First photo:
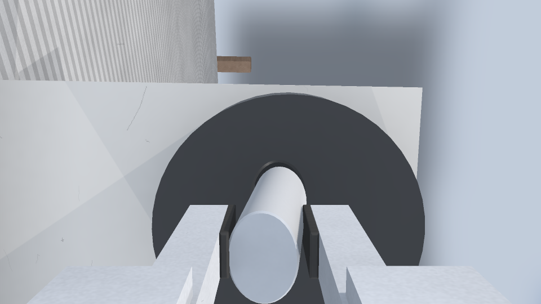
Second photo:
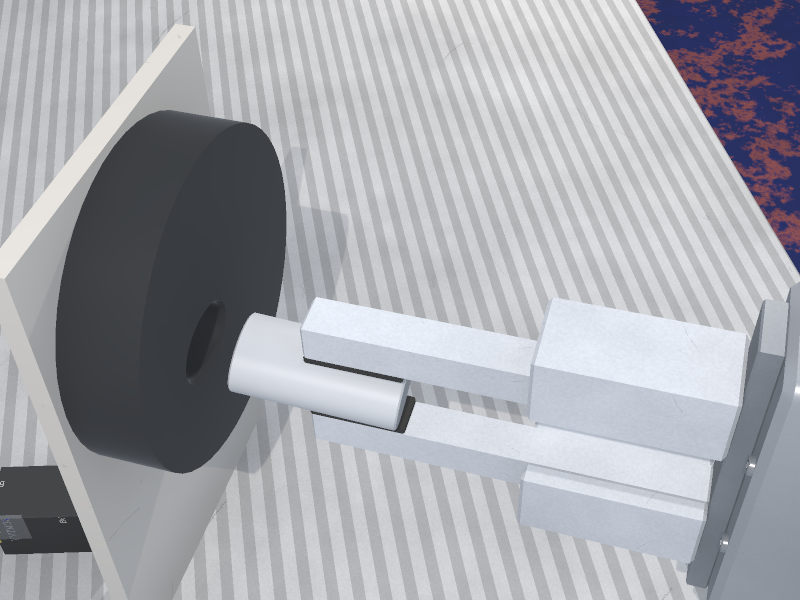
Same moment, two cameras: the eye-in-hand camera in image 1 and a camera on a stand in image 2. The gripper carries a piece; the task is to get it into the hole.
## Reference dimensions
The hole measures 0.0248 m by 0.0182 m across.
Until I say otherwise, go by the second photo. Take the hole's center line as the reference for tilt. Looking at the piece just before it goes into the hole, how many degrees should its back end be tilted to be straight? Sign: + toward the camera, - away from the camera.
+7°
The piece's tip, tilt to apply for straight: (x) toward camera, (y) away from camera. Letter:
y
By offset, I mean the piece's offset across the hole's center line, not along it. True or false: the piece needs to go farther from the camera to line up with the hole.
True
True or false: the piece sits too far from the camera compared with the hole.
False
